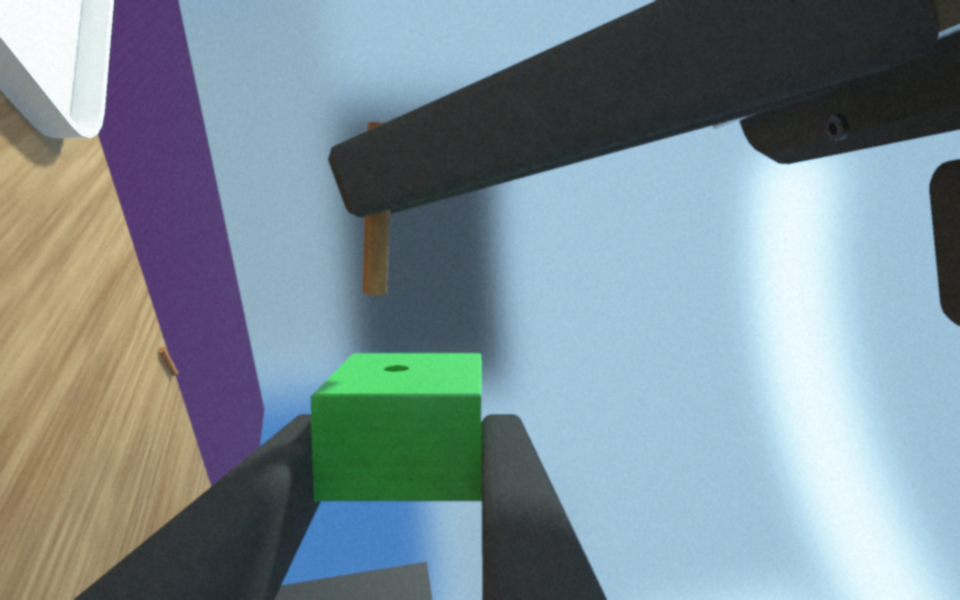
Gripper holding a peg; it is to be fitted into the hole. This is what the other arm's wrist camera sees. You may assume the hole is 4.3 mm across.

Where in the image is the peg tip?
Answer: [374, 292]
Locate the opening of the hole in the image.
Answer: [396, 368]
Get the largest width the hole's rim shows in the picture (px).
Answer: 26 px
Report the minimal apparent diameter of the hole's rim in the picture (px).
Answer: 6 px
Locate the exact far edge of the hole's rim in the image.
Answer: [395, 365]
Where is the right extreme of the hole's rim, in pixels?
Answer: [409, 367]
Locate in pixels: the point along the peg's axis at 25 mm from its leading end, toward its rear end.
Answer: [379, 142]
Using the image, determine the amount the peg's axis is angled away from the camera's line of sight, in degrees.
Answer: 78°
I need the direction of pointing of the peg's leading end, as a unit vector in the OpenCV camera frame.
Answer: [-0.07, 0.98, 0.21]
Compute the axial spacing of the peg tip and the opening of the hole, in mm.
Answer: 12.4 mm
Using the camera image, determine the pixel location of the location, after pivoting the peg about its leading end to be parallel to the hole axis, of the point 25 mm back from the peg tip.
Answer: [371, 143]
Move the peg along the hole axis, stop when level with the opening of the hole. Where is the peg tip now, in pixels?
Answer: [376, 363]
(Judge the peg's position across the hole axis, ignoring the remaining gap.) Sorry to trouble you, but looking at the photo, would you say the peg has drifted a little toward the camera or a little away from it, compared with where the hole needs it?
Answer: away
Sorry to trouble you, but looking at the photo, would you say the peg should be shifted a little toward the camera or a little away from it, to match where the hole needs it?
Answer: toward
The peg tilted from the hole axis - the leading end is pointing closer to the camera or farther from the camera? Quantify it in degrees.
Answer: Farther, 6°
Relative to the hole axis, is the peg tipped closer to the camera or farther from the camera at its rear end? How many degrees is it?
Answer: Closer, 6°
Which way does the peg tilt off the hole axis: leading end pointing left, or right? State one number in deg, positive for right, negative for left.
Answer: -3
